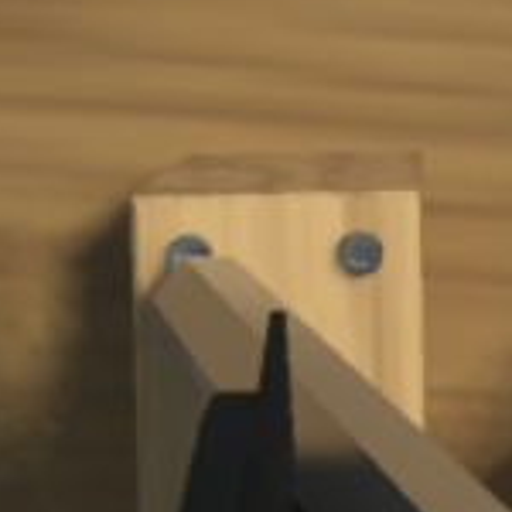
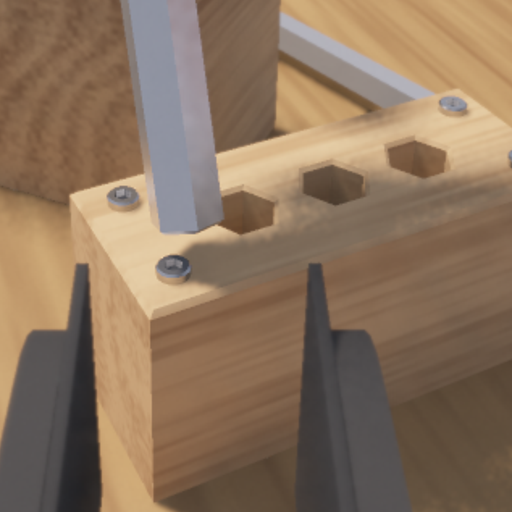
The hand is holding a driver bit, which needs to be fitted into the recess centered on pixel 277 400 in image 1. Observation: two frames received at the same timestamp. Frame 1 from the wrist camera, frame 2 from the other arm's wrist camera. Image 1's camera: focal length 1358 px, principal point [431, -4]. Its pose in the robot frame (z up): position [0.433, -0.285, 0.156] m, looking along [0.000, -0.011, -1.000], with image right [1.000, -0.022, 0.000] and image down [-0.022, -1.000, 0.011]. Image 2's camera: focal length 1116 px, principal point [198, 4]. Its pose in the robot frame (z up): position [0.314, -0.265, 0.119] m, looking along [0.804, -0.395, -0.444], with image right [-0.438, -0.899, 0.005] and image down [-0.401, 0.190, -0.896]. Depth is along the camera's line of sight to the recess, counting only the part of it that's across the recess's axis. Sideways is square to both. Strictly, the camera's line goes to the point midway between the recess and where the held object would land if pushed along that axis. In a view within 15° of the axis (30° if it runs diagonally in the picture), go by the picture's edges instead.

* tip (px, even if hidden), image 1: [202, 299]
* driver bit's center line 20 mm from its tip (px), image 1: [257, 362]
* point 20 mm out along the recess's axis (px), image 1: [248, 479]
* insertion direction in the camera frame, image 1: [0.00, -0.01, 1.00]
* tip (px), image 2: [188, 224]
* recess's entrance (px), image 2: [242, 208]
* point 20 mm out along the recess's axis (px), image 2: [245, 75]
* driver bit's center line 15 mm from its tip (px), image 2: [171, 103]
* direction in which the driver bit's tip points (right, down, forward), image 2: [0.13, 0.99, 0.11]
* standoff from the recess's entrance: 5 mm
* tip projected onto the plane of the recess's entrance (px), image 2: [187, 257]
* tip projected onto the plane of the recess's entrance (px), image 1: [211, 286]

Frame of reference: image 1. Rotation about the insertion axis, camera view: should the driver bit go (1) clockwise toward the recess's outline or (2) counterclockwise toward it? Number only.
1

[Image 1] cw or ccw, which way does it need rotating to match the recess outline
cw

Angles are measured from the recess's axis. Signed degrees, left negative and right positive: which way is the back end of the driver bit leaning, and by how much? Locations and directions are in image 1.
+19°

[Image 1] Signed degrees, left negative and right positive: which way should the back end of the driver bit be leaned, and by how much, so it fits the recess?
-19°

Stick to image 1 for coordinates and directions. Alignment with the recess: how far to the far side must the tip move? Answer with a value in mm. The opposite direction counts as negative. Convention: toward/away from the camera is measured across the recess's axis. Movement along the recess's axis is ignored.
7

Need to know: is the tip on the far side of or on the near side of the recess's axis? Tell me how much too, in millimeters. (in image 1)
7 mm to the near side

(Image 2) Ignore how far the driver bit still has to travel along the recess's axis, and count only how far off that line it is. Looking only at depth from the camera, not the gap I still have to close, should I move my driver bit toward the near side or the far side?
Toward the far side.

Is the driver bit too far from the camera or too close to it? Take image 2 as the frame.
Too close to the camera, by 10 mm.

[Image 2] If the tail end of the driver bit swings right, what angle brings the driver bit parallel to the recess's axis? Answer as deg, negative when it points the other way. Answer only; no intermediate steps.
8
